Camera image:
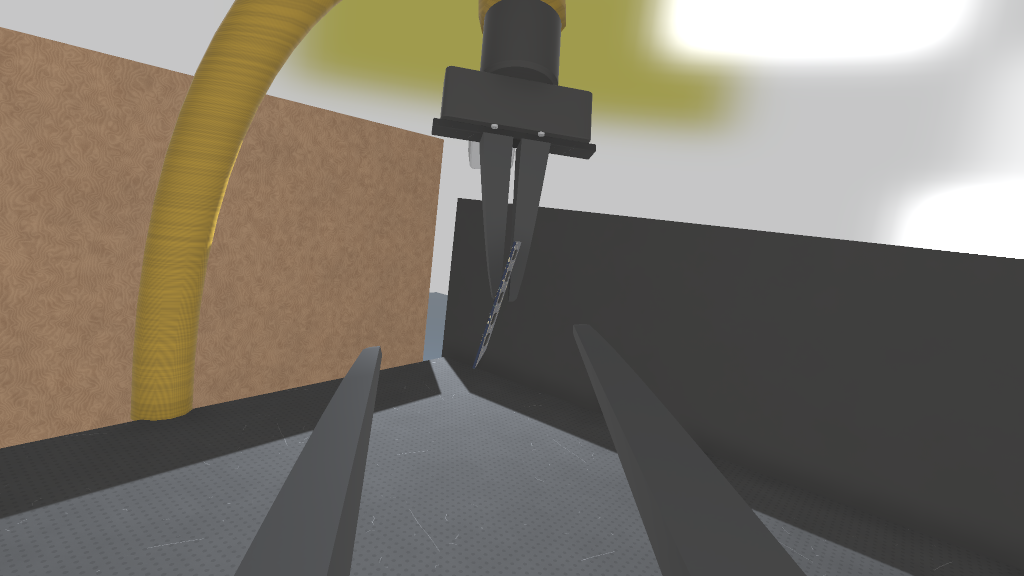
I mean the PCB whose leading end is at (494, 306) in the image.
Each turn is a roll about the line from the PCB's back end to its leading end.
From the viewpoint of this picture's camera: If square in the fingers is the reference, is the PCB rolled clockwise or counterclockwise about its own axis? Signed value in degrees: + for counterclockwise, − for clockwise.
-11
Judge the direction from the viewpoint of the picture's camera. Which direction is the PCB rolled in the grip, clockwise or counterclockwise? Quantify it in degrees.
11 degrees clockwise
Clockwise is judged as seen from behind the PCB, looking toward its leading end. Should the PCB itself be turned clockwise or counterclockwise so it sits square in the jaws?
Clockwise
